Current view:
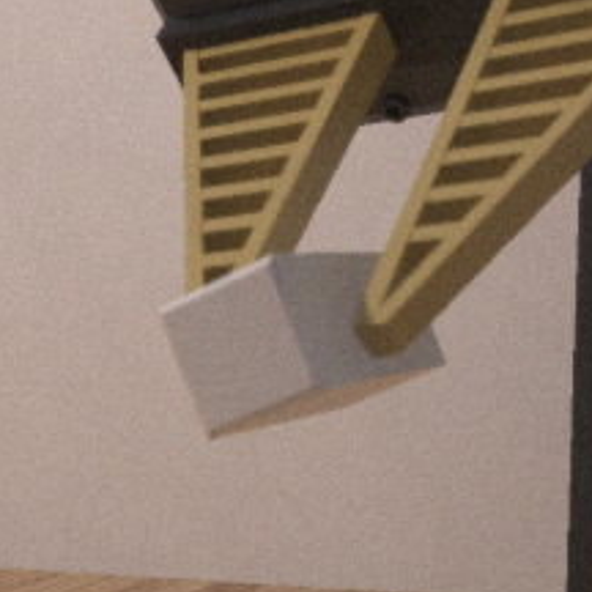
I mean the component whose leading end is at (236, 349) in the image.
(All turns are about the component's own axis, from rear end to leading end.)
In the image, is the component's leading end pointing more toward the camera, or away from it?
Toward
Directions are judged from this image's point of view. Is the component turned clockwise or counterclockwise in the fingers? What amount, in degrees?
17° counterclockwise
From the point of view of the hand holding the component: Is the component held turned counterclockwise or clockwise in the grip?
Clockwise
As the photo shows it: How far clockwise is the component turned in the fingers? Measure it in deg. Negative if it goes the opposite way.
-17
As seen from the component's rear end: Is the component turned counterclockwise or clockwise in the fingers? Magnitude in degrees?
17° clockwise
